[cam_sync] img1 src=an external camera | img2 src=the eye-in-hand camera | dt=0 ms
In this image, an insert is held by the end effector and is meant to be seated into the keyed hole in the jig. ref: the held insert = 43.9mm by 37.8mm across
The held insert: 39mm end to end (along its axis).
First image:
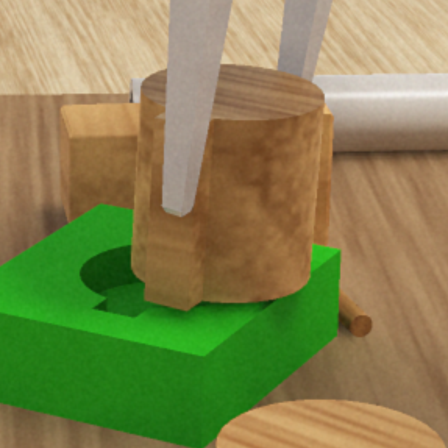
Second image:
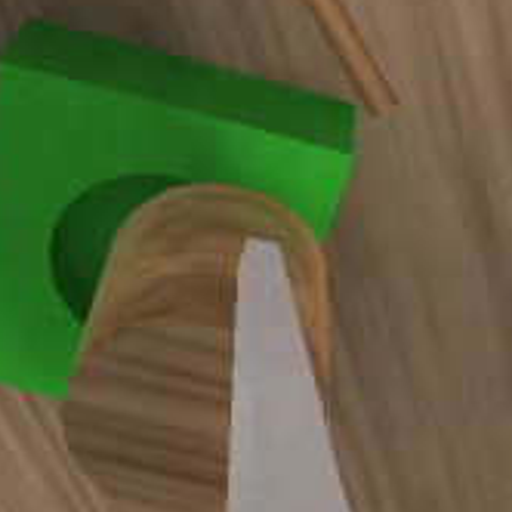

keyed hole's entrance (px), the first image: (169, 274)
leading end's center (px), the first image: (220, 268)
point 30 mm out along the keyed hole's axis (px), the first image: (171, 139)
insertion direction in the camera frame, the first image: [0.00, 0.91, 0.41]
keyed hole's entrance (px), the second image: (155, 270)
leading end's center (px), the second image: (216, 280)
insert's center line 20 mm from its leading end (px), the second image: (205, 351)
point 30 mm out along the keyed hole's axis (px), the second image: (121, 378)
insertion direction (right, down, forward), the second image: [0.12, -0.55, 0.83]
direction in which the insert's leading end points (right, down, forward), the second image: [0.08, -0.55, 0.83]
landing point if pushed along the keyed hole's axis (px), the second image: (217, 273)
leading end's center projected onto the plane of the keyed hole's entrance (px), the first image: (219, 278)
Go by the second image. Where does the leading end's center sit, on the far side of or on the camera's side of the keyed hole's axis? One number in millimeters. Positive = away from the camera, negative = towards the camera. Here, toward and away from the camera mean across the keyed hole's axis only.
-3
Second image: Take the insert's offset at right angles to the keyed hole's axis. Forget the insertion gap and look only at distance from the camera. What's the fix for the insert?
Move it away from the camera.
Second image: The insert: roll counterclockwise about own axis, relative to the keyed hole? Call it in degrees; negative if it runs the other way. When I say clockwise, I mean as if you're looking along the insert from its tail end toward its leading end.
-0.4
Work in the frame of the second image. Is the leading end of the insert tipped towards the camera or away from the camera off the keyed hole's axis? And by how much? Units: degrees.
away, 1.0°
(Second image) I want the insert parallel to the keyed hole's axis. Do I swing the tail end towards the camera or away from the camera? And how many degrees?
away, 1.0°
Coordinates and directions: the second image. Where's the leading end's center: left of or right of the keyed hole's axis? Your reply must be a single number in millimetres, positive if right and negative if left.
11
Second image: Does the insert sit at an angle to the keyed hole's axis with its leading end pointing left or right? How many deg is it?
left, 2.1°
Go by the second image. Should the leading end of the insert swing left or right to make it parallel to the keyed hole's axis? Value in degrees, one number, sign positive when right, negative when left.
2.1
